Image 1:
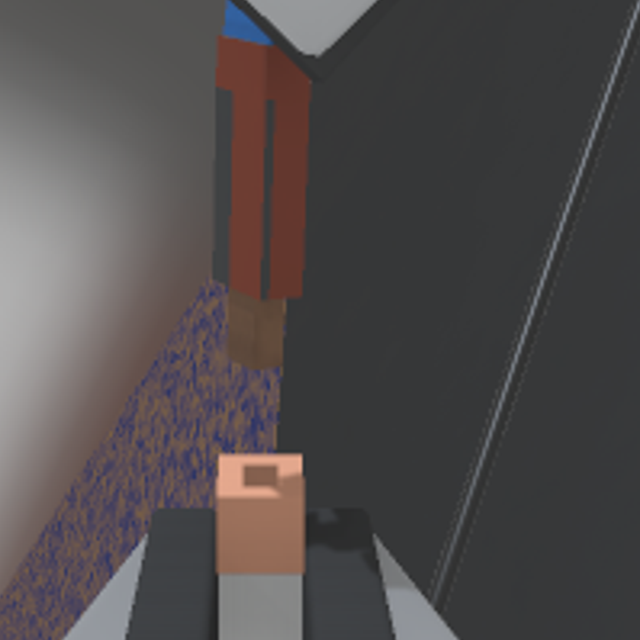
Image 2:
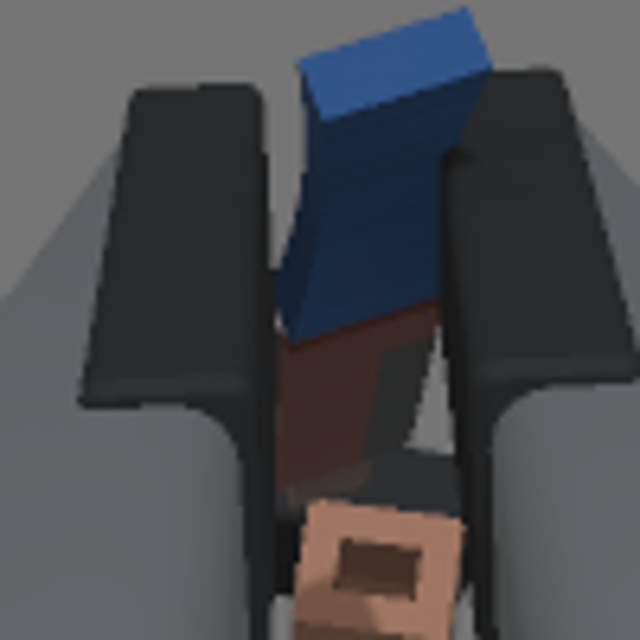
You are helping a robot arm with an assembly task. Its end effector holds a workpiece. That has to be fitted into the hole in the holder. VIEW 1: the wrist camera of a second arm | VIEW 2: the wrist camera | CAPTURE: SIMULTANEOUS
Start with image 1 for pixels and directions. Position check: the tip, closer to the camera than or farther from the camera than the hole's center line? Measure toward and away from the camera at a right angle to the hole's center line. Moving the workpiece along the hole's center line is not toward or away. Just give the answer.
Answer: closer
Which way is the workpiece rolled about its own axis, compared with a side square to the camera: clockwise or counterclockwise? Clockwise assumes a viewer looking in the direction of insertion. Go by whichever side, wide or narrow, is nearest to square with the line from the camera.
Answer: counterclockwise
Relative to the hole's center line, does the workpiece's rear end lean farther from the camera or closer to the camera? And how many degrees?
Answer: farther, 4.6°
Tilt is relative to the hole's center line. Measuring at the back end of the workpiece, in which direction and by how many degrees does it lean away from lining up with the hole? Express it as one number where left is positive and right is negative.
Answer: -1.6°
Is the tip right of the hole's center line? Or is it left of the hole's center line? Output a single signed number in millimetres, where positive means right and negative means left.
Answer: -0.5
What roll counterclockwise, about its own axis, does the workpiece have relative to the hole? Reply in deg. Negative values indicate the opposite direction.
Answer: 29.4
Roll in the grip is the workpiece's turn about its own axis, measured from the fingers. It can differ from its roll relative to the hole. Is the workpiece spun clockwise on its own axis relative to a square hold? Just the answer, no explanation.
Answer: no
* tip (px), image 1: [254, 362]
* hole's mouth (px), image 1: [260, 475]
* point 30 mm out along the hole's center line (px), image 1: [260, 101]
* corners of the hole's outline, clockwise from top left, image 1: [242, 464], [278, 464], [278, 486], [242, 486]
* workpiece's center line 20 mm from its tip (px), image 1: [261, 95]
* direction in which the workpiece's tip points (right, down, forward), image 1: [-0.03, 0.92, 0.40]
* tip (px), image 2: [319, 476]
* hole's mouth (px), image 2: [377, 569]
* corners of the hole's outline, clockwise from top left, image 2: [341, 537], [422, 548], [414, 600], [332, 589]
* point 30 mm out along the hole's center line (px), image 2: [380, 335]
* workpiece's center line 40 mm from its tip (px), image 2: [382, 136]
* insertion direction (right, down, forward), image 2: [0.00, 0.43, 0.90]
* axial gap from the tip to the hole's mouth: 10.9 mm
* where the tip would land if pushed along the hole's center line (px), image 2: [321, 553]
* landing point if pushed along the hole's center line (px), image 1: [254, 491]
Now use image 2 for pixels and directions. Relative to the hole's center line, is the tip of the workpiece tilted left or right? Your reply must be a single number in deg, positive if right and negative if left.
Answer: -4.3
